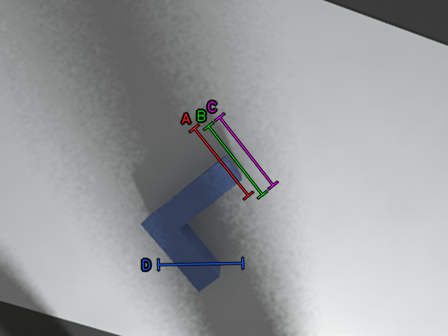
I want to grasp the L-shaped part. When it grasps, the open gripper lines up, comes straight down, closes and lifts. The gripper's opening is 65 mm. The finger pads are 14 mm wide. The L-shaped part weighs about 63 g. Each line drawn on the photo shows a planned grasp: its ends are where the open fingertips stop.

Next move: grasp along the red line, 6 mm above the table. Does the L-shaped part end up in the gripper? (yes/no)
yes
